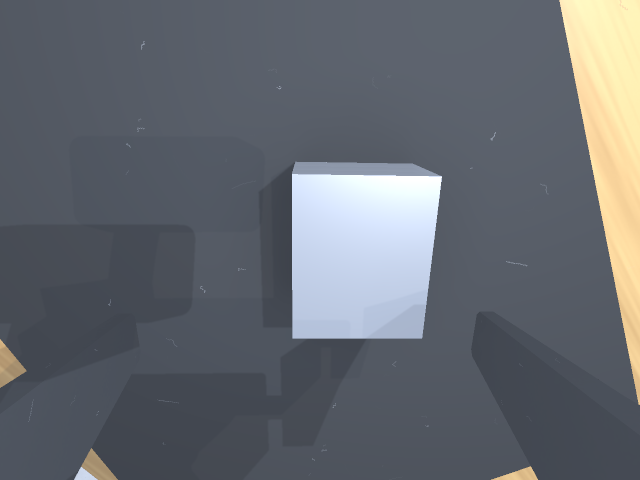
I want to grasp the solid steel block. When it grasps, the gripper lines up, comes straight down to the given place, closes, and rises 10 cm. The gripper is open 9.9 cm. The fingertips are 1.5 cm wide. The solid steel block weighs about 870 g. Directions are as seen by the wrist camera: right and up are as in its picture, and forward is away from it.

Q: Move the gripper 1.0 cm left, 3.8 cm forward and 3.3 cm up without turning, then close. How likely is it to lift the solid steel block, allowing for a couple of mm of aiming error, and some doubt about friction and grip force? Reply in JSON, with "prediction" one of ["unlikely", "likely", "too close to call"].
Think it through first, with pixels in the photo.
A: Open fingertips: [159, 225] and [409, 225]
Their height above the table: 1.6 cm
Way in: a finger hits the solid steel block at [434, 225].
Answer: {"prediction": "unlikely"}

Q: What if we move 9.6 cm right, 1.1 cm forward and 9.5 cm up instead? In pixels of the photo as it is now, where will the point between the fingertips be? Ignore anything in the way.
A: [603, 32]

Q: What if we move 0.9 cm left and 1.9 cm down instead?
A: [276, 397]
